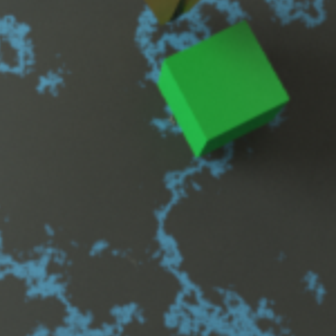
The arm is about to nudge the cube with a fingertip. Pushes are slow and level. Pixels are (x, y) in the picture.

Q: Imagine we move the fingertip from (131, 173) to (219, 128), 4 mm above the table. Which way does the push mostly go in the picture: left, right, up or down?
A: right

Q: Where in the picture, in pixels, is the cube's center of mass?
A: (220, 91)

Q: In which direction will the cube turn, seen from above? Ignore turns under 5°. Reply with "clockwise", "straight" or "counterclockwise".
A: counterclockwise
